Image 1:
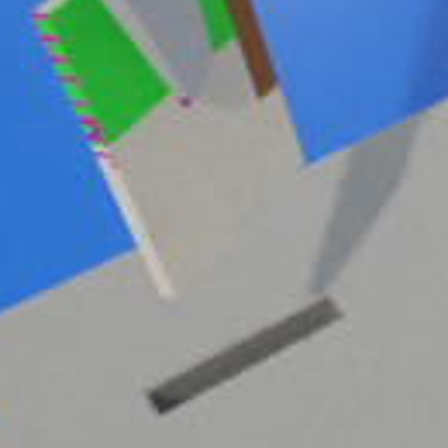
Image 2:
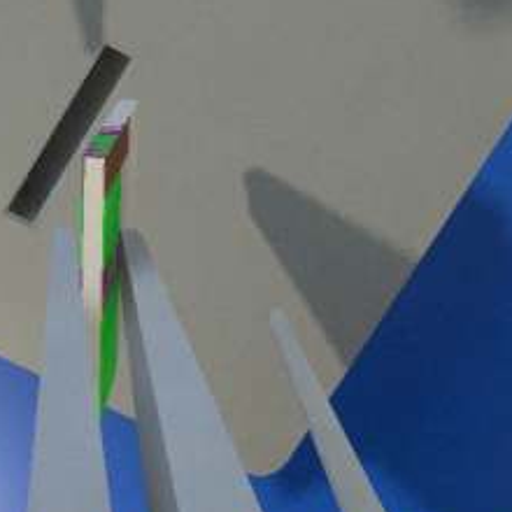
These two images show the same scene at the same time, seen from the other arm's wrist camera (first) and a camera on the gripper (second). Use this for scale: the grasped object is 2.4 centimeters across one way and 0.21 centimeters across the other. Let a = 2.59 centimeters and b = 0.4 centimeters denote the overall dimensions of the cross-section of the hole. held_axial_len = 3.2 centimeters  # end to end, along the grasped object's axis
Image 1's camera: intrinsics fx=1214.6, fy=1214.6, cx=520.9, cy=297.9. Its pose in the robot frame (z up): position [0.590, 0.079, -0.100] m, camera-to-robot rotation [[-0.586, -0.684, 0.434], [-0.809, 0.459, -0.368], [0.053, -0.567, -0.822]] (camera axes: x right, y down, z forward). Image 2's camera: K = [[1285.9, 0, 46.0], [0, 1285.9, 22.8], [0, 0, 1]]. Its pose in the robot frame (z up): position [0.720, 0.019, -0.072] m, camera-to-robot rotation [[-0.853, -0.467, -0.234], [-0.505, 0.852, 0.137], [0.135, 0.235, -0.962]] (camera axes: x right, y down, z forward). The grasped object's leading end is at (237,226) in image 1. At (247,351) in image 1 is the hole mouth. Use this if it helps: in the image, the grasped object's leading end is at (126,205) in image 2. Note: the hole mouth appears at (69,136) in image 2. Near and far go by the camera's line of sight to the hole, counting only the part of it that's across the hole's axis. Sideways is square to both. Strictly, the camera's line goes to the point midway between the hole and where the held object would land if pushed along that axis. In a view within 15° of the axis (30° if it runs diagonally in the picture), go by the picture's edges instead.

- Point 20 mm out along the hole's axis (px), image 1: (223,255)
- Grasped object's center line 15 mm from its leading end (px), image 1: (190,108)
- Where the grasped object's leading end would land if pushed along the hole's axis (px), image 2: (88,132)
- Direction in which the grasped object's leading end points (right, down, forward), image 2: [0.16, -0.09, 0.98]
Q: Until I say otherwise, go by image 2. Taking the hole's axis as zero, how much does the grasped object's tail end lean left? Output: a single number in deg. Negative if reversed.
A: 11
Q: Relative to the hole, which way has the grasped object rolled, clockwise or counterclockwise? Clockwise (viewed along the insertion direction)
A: Counterclockwise
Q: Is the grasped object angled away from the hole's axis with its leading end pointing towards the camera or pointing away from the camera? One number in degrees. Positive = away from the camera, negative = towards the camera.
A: 15
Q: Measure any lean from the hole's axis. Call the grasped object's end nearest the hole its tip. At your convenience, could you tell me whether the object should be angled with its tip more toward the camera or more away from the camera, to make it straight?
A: Toward
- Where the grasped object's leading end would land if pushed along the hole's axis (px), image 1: (266,355)
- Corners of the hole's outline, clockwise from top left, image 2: (106,45), (132,59), (32,224), (7,211)
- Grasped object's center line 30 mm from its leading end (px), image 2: (94,283)
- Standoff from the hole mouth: 26.1 mm
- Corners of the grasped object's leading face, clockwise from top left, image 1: (290,161), (305,163), (177,300), (161,297)
